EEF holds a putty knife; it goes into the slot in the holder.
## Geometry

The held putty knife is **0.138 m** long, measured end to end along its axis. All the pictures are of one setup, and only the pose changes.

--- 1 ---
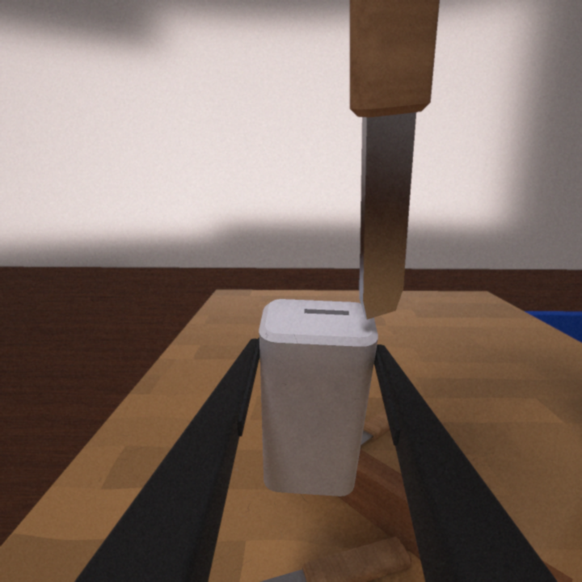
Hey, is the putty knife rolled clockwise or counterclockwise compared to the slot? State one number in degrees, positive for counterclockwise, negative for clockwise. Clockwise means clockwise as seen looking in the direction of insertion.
27
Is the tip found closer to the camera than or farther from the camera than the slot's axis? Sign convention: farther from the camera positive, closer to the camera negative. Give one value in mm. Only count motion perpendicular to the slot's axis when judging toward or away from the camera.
-7
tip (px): (380, 314)
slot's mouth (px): (326, 312)
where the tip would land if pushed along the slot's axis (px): (378, 329)
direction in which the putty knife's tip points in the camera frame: [0.07, 0.88, 0.46]

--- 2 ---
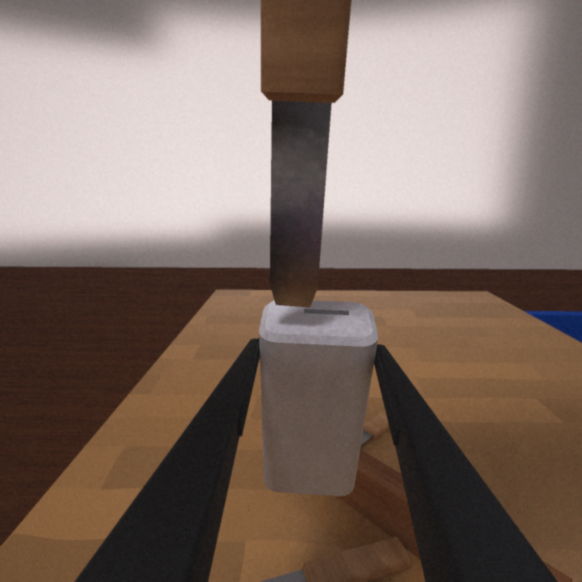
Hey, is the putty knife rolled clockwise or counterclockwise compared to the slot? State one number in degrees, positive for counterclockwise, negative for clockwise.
-2
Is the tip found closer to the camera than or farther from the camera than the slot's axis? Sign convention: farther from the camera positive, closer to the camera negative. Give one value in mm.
-10
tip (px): (293, 305)
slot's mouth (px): (326, 312)
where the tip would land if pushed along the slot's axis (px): (292, 326)
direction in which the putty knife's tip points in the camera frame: [-0.03, 0.89, 0.46]

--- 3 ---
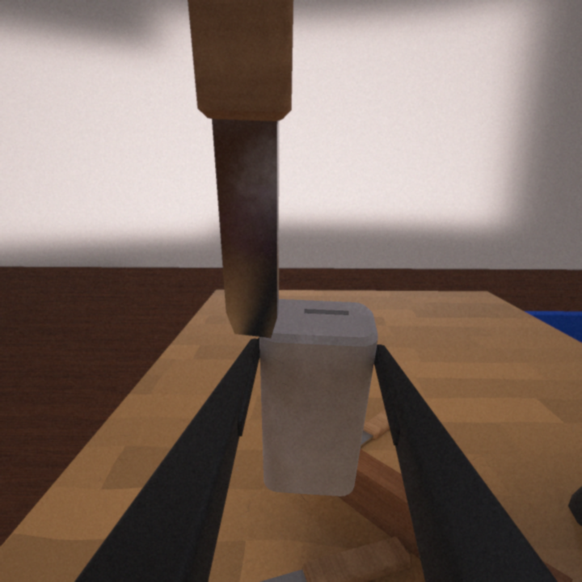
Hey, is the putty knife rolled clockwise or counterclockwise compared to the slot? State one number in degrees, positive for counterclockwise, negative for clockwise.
-7
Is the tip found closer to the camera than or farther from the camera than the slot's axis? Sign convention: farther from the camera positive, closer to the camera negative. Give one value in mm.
-23
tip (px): (253, 335)
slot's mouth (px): (326, 312)
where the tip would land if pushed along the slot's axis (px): (253, 349)
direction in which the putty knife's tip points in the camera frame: [-0.02, 0.87, 0.49]

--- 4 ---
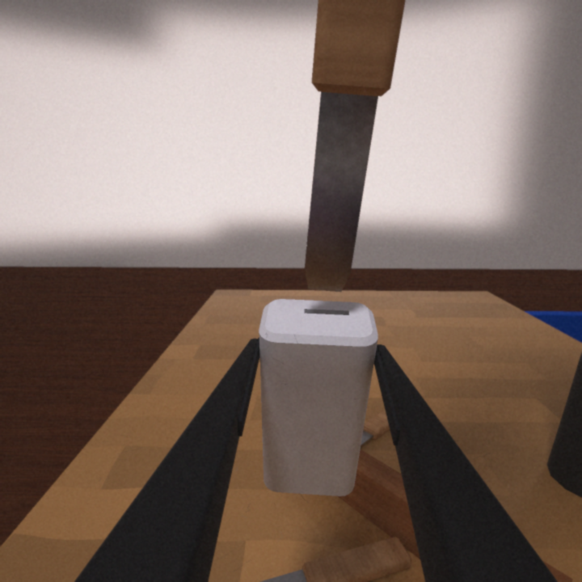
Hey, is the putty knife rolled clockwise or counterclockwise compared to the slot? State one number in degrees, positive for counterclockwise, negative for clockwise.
0
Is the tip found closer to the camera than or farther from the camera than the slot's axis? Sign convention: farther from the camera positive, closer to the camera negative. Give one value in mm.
-2
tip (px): (324, 289)
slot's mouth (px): (326, 312)
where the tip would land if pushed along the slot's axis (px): (323, 314)
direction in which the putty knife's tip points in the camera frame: [-0.07, 0.87, 0.48]
